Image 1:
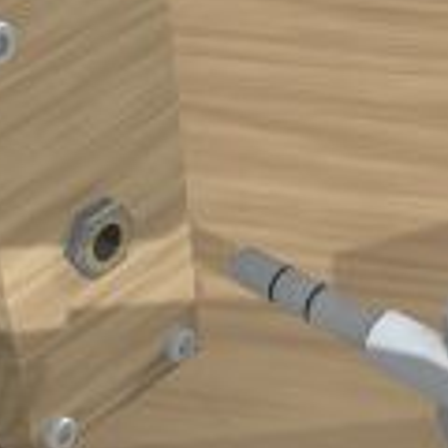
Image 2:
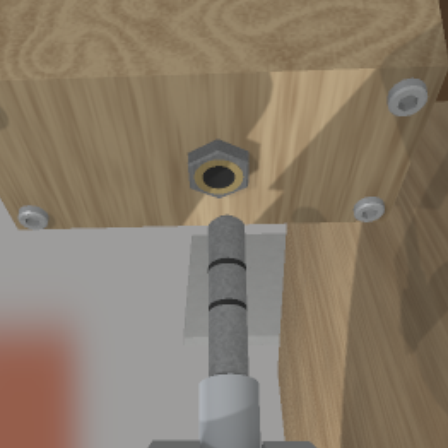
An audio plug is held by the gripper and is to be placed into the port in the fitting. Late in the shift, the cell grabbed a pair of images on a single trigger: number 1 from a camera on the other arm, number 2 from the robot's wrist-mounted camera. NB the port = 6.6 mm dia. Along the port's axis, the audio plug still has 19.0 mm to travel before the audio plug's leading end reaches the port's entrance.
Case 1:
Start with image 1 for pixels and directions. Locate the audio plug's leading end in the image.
[239, 262]
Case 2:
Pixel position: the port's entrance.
[107, 242]
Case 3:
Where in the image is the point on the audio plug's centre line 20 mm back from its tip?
[334, 312]
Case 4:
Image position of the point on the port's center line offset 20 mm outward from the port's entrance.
[196, 291]
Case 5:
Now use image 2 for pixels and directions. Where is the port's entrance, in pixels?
[218, 177]
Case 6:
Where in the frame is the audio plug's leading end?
[226, 222]
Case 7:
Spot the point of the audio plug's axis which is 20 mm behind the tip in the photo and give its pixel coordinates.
[228, 327]
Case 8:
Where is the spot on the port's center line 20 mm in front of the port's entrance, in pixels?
[219, 263]
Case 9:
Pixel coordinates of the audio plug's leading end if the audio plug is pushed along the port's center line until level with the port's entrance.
[225, 135]
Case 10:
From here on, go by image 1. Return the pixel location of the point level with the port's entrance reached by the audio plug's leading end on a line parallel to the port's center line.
[155, 218]
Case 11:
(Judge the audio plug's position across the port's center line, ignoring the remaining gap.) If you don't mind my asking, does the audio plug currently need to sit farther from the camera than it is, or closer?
closer
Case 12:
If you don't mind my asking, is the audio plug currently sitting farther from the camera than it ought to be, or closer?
farther
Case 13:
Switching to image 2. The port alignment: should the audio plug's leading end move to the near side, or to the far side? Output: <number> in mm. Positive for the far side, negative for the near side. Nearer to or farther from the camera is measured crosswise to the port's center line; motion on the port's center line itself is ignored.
11.1
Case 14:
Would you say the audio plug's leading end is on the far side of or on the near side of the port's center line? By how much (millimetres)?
near side, 11.1 mm
